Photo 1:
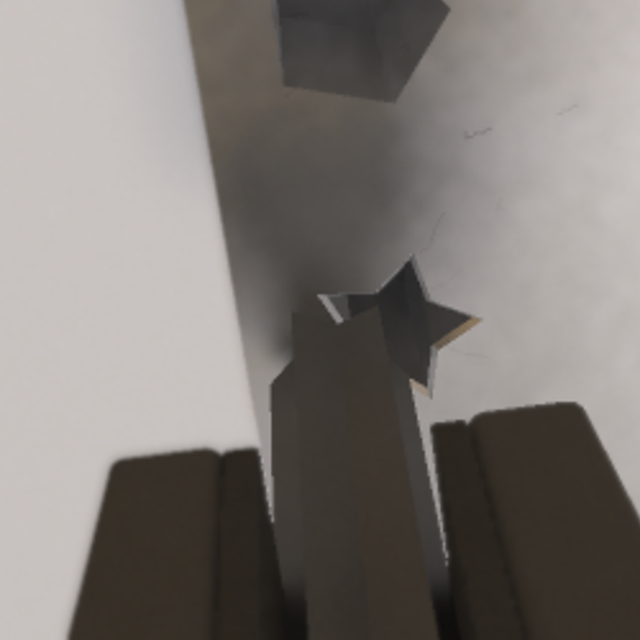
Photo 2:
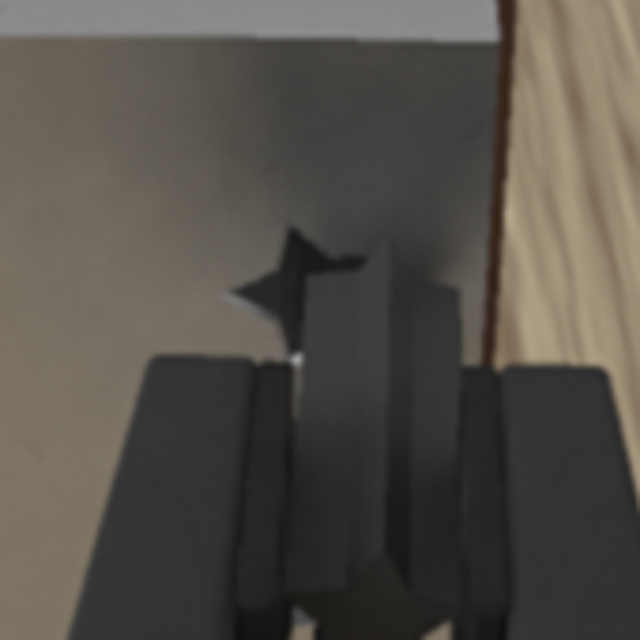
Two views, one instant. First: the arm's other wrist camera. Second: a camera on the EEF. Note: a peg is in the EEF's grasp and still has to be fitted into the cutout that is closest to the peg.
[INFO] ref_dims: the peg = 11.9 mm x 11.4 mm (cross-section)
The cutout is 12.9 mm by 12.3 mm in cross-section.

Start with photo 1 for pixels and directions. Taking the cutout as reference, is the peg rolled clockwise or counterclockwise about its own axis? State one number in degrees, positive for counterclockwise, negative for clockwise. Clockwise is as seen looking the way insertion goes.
-22

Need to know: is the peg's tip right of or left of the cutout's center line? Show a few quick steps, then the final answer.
Leading end at (338, 360), cutout at (395, 331)
Gap along the axis ≈ 1.7 mm
Pushed straight in, it lands at (336, 347)
Its miss has a component of 60.5 px left
Scale that way ≈ 11.53 px/mm
Offset = 60.5 / 11.53 = 5.2 mm
Answer: left

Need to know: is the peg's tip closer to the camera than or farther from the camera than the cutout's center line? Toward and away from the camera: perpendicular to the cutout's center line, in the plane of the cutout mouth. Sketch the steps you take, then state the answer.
Photo 1: leading end at (338, 360), cutout at (395, 331)
Photo 2: leading end at (382, 302), cutout at (315, 298)
Let g be the gap along the axis, d the offset away from photo 1's camera, and s the offset to the right in photo 1
s ≈ -5.2 mm
In photo 1 it looks 1.5 mm out along the axis: 0.6 g + 0.8 d + 0.03 s = 1.5
In photo 2 it looks 0.0 mm out along the axis: 0.56 g - 0.82 d + 0.06 s = 0.0
Solving: g = 1.7 mm, d = 0.8 mm
Answer: farther
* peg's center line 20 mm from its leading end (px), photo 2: (378, 464)
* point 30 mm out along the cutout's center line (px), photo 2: (297, 550)
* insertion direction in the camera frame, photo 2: [0.05, -0.61, 0.79]
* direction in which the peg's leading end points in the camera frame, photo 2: [0.05, -0.61, 0.79]
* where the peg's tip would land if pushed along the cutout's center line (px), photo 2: (382, 290)

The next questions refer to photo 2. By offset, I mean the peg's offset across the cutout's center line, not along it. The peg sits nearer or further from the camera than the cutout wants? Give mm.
Nearer, 1.0 mm.

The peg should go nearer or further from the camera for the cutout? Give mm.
Further, 1.0 mm.
